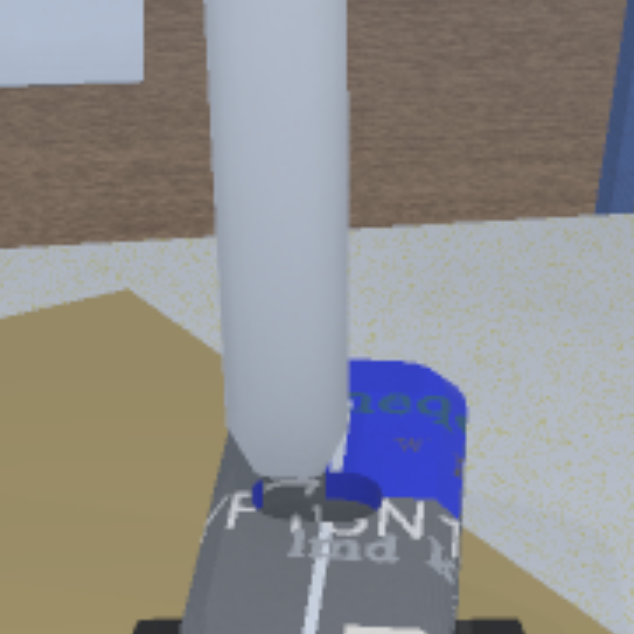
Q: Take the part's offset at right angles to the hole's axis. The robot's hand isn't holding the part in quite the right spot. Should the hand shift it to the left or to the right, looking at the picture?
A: It should shift it to the right.
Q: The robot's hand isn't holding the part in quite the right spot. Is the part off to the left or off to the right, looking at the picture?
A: It's off to the left.
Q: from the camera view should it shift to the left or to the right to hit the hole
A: to the right
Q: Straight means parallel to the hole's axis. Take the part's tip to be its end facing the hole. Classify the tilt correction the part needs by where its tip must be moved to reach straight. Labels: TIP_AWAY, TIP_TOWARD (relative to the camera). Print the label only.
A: TIP_AWAY
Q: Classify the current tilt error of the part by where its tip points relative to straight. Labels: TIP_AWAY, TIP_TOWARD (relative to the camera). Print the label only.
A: TIP_TOWARD
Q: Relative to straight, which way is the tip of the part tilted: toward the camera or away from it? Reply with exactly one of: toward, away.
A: toward
